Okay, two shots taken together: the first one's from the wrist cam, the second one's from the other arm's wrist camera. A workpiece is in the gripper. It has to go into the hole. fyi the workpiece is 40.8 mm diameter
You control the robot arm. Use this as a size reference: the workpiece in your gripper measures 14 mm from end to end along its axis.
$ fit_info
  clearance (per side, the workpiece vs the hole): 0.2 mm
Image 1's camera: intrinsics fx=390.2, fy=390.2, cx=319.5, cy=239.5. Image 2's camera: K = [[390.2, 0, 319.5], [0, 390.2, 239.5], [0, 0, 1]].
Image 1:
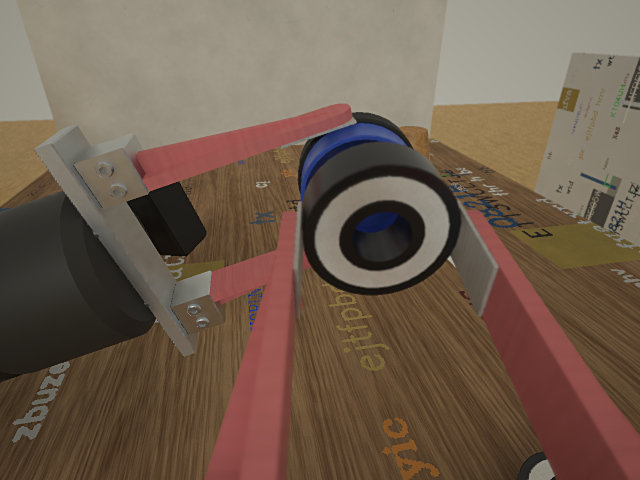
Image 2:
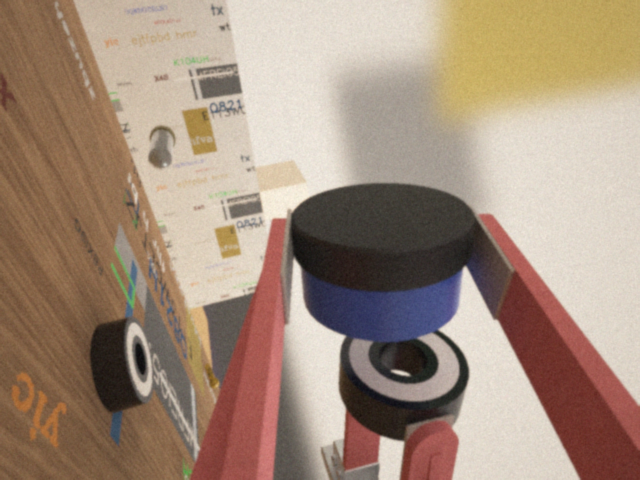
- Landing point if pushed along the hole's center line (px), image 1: (363, 175)
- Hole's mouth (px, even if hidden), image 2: (379, 292)
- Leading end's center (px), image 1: (373, 210)
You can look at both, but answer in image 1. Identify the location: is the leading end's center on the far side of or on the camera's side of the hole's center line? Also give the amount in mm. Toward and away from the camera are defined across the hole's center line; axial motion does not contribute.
8 mm to the camera's side
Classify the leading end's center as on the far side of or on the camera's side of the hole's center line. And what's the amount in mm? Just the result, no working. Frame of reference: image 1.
8 mm to the camera's side
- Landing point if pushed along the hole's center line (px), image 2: (405, 286)
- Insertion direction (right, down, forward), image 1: [-0.01, -0.52, 0.85]
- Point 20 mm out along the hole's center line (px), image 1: (369, 224)
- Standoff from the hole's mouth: 27 mm
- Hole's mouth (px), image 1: (362, 196)
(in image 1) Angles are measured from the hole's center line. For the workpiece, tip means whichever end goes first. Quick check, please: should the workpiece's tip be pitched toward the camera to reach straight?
No
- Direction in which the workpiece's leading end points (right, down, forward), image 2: [0.02, -0.89, -0.45]
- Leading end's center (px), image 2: (403, 357)
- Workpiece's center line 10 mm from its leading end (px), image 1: (379, 229)
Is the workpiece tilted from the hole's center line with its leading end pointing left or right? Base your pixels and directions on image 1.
Left
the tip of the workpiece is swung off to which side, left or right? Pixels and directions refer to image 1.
left
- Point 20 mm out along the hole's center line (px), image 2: (379, 346)
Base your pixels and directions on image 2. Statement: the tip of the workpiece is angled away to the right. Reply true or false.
true
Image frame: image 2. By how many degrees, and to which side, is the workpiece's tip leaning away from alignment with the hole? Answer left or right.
5 degrees, right
